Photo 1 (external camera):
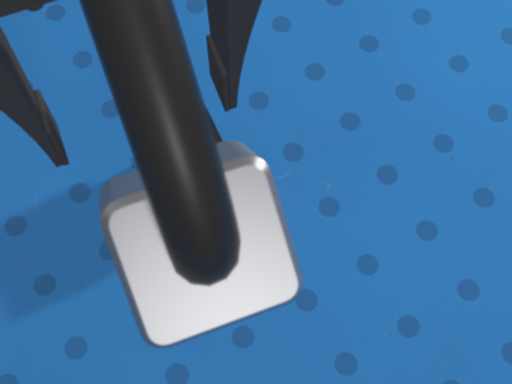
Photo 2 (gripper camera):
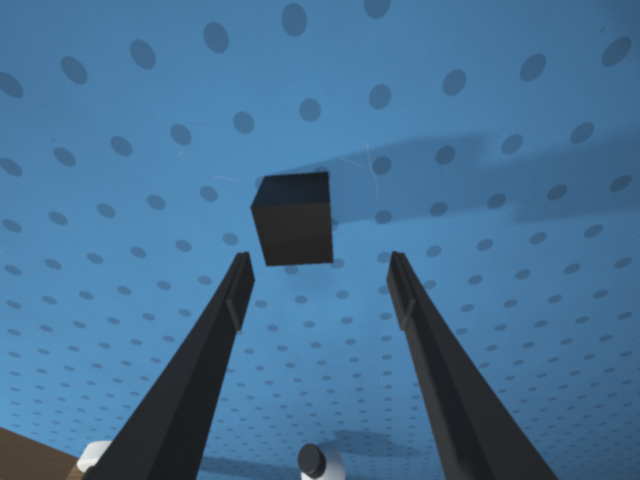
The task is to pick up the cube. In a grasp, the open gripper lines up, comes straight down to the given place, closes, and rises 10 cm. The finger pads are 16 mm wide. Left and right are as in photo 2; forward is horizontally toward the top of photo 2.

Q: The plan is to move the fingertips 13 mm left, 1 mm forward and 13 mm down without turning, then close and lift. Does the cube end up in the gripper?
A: Yes

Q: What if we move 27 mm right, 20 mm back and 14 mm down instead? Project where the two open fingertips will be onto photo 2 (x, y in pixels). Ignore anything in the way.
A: [319, 276] and [430, 276]

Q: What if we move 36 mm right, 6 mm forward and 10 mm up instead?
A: [343, 272] and [495, 272]

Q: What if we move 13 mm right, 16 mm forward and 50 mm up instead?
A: [250, 369] and [512, 369]
